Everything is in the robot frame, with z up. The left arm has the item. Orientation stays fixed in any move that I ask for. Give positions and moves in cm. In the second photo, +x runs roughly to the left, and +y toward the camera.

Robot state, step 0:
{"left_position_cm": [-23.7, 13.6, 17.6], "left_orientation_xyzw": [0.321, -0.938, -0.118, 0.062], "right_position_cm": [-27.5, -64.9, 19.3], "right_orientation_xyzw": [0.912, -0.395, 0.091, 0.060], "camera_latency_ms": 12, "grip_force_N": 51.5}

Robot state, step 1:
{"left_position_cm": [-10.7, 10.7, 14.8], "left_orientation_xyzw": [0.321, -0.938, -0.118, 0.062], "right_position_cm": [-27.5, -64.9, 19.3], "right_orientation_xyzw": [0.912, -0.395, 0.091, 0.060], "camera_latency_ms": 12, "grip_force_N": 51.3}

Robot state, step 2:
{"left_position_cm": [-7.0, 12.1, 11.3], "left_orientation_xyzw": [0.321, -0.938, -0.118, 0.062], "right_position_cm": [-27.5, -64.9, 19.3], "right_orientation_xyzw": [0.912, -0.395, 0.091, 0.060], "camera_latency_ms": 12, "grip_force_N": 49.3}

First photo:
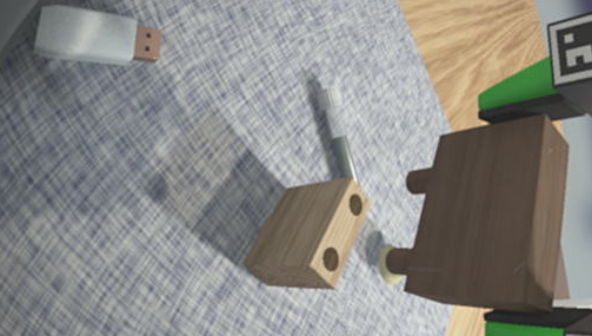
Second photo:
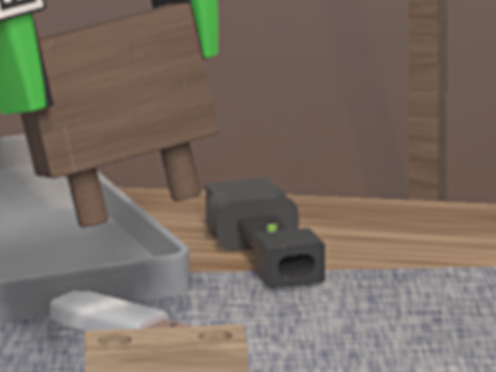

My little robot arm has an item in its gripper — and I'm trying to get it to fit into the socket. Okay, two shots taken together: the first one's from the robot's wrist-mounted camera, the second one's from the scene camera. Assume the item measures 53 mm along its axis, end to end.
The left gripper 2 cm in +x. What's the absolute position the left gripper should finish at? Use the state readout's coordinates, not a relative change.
[-5.0, 12.1, 11.3]
